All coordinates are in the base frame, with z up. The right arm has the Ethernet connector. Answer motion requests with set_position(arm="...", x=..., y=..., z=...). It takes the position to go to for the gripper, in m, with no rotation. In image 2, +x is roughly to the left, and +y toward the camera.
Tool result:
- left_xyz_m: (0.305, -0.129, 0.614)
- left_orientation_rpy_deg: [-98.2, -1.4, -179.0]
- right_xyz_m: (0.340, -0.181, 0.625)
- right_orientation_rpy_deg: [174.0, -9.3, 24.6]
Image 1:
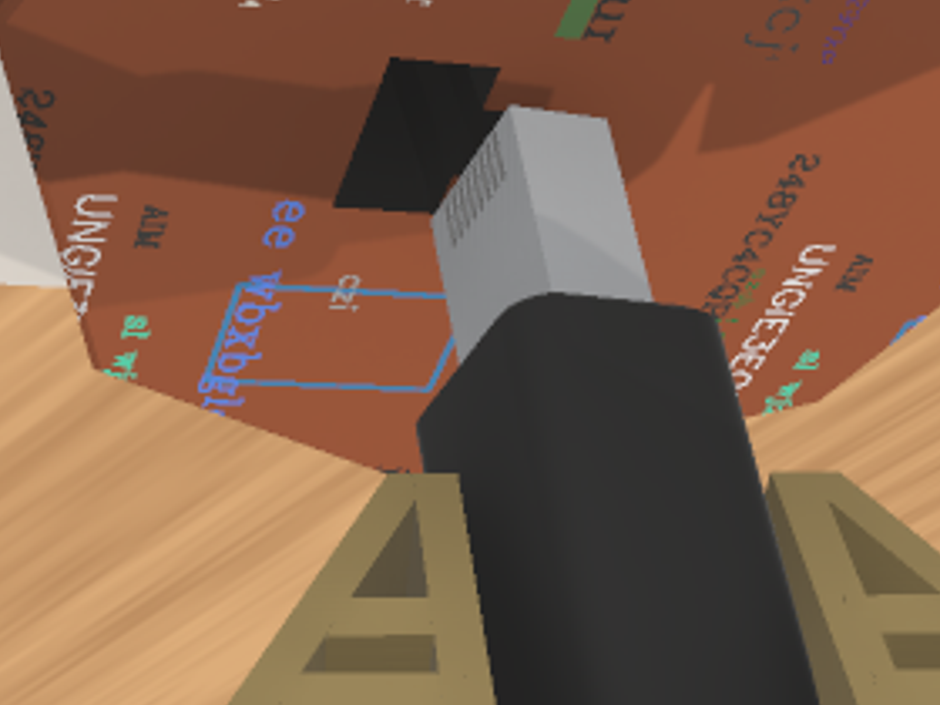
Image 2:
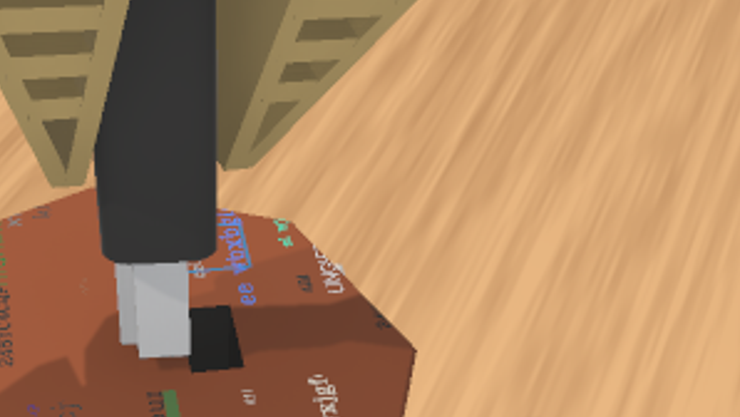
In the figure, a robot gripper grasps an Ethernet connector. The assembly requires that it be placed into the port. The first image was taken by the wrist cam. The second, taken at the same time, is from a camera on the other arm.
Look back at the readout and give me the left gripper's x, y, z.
(0.305, -0.129, 0.614)
